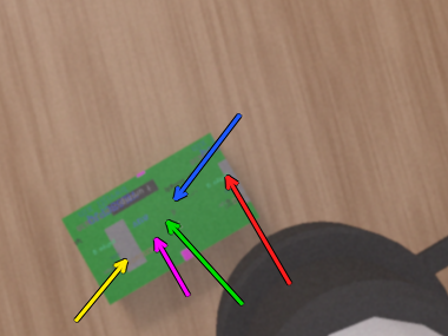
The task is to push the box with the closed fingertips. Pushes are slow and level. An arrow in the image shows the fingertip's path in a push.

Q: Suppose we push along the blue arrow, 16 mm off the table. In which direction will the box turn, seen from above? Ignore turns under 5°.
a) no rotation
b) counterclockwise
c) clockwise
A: a
